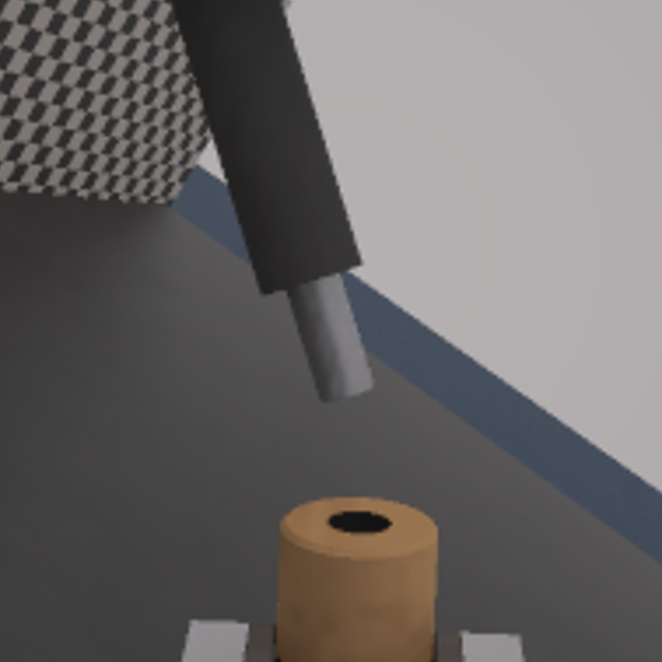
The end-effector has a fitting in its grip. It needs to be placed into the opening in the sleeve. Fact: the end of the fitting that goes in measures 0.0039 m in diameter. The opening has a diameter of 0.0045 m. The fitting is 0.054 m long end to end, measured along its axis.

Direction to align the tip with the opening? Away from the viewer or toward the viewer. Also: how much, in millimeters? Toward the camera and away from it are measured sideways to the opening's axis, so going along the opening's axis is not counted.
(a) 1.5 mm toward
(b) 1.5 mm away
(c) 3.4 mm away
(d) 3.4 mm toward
a
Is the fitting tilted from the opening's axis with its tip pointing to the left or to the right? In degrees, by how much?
Right, 19°
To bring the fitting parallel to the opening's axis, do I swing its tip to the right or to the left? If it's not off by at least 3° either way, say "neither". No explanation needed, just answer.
Left
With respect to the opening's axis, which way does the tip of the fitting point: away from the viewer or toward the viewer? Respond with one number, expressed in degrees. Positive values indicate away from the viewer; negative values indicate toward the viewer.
-8
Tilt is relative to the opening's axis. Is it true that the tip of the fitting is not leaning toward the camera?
No
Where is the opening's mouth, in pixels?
(359, 522)
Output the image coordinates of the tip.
(347, 394)
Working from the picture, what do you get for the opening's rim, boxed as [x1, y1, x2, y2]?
[327, 510, 391, 534]
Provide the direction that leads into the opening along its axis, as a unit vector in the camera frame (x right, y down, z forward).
[-0.04, 0.99, 0.13]
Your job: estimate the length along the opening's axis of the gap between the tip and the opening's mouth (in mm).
8.6 mm
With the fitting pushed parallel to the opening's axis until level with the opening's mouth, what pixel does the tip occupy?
(343, 513)
